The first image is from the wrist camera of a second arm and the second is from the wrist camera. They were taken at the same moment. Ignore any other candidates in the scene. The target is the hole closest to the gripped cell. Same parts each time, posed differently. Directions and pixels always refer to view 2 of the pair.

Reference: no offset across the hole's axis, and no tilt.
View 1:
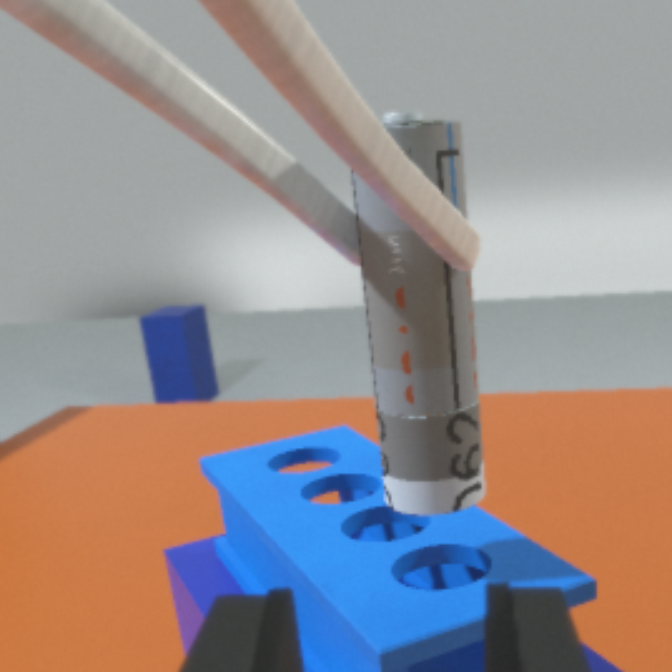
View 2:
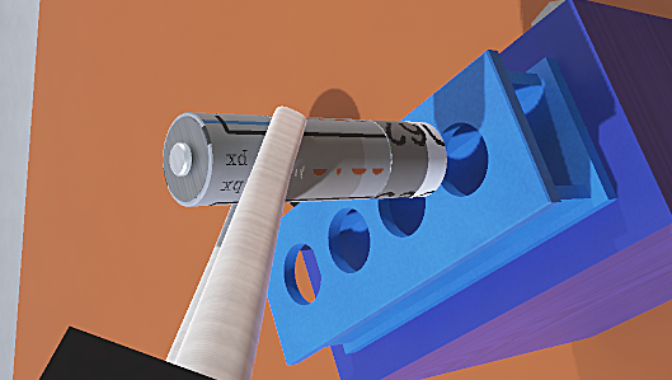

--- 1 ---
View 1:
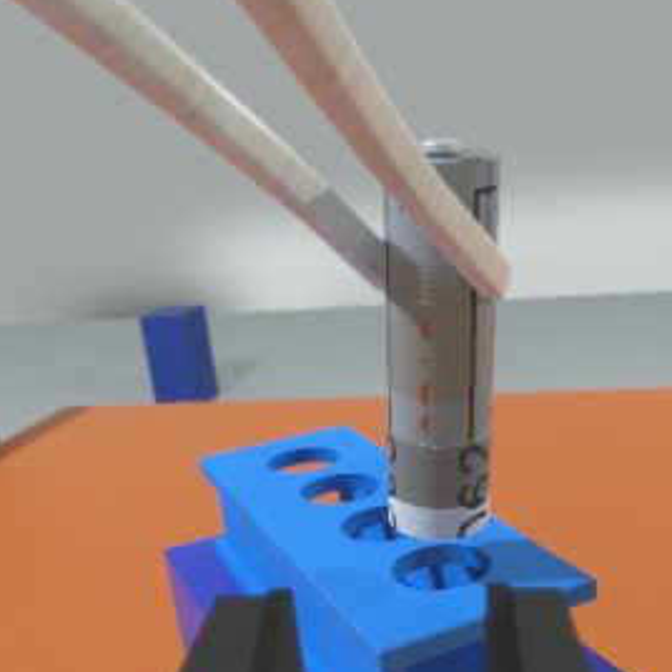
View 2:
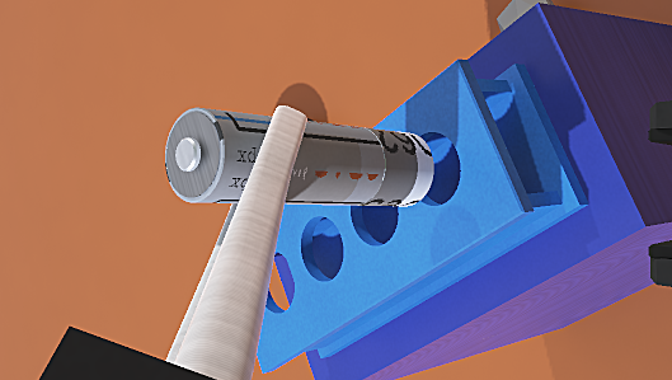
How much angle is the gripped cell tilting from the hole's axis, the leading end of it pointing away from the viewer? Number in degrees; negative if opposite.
5
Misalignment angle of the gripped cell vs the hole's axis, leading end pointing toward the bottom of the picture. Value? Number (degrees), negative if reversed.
5
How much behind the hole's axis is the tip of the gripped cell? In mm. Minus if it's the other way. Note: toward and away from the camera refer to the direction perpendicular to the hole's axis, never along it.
0
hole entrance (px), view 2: (432, 169)
